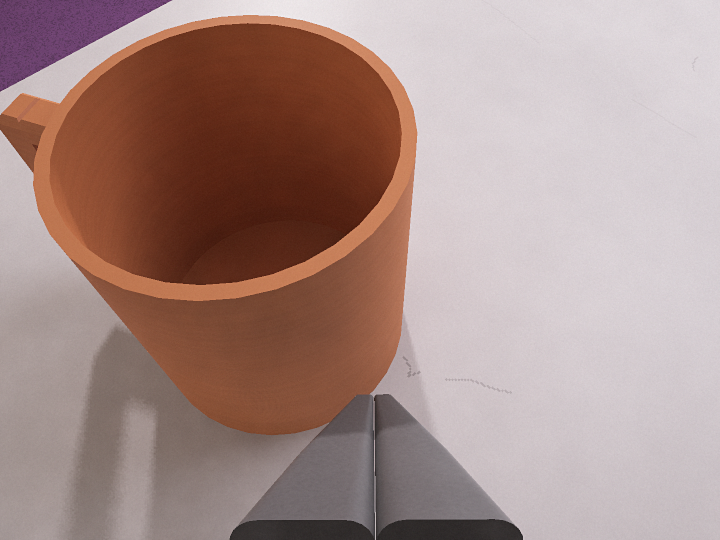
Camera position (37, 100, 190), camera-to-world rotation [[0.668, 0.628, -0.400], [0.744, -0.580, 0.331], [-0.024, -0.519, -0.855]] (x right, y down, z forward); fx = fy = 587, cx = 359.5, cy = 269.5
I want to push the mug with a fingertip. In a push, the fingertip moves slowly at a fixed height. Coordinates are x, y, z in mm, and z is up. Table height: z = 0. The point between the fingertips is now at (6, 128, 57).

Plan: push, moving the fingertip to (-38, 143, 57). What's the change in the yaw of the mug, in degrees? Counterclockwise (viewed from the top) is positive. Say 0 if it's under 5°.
9

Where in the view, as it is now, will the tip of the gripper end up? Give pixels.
(303, 254)

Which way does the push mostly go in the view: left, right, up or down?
up

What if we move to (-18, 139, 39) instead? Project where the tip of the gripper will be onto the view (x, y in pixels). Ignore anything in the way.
(346, 343)

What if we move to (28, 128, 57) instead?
(442, 486)

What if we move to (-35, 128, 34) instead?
(277, 334)
